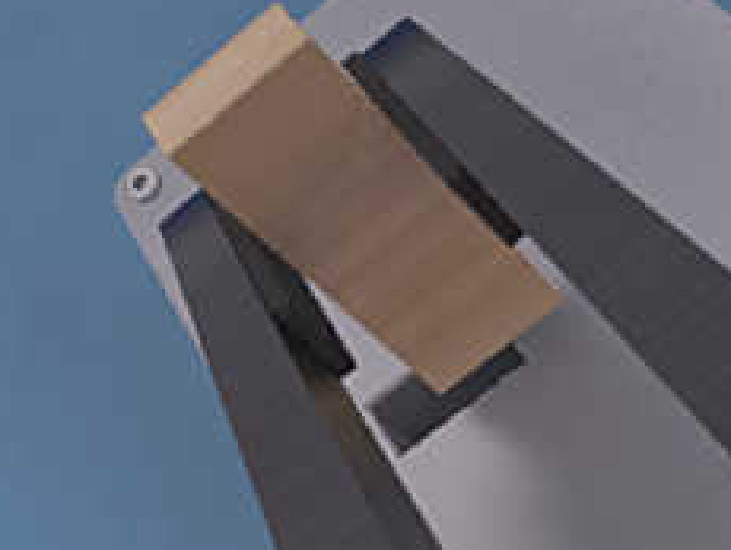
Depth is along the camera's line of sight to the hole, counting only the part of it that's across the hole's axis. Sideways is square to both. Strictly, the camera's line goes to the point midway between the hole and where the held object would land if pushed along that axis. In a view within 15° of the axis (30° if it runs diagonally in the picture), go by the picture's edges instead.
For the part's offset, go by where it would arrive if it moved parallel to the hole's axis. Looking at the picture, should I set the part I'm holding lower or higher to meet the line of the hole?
lower
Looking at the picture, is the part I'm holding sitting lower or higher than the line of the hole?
higher
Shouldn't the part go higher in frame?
No
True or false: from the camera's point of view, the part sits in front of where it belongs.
True
